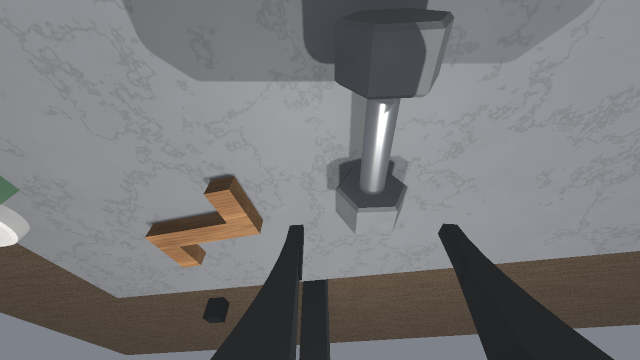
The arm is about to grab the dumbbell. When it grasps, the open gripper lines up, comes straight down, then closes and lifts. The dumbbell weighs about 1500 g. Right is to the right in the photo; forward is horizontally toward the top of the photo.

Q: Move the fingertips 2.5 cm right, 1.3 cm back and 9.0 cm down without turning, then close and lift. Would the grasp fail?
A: Yes.
